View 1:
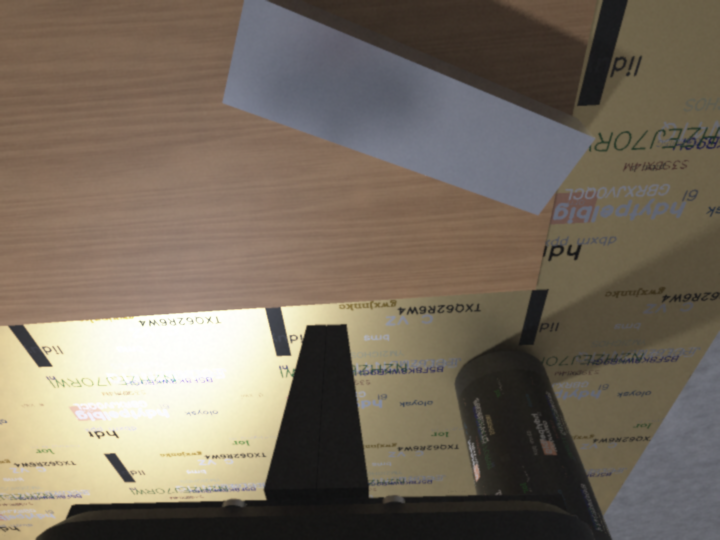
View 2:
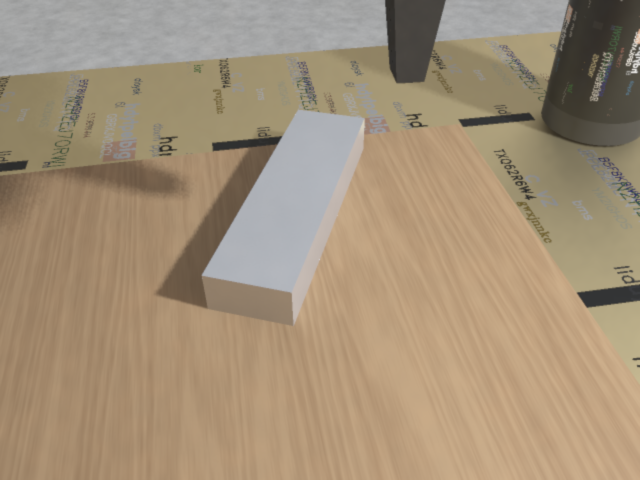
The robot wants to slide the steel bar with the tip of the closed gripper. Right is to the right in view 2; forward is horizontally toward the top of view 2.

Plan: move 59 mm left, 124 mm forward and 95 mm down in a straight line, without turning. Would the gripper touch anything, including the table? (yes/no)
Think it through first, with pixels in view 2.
Path of the gripper's tip: [406, 76] to [282, 124]
Height above the table: 93 mm to -1 mm
After 128 mm, a finger hits the steel bar at [296, 112].
Answer: yes
